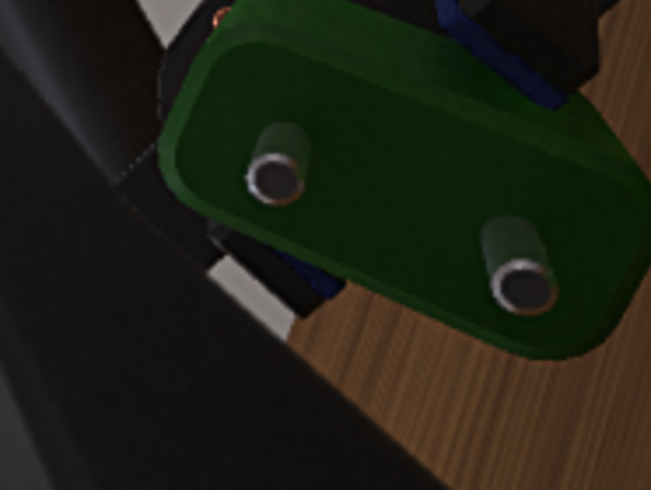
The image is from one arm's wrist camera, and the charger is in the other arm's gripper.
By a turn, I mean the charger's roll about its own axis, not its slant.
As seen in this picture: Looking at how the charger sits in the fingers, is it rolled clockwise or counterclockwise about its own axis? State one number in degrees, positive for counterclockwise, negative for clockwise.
20.0
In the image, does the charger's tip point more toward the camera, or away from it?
toward
